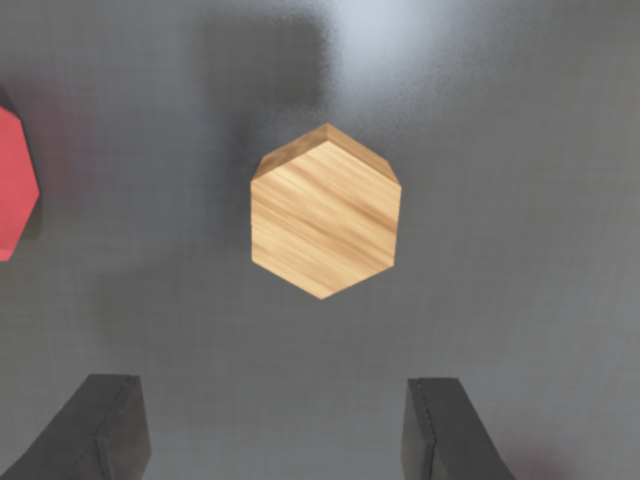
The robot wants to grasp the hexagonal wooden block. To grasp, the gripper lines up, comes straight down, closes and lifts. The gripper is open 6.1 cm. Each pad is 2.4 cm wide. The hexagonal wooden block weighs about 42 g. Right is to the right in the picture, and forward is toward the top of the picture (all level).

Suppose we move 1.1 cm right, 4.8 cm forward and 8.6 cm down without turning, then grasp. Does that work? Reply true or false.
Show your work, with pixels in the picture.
Open fingertips: (238, 143) and (405, 145)
Their height above the table: 0.7 cm
Way in: clear.
The fingers overlap it by 2.9 cm from their tips.
Width at the pads: 4.6 cm
Once gripped, the pads press on it head-on.
Weight: about 42 g
Center of mass: (324, 207), 1.8 cm horizontally from the middle of where it's gripped
The pads can hold that.
Answer: true

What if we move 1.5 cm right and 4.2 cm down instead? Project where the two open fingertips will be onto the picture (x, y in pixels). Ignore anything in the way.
(238, 322) and (431, 324)
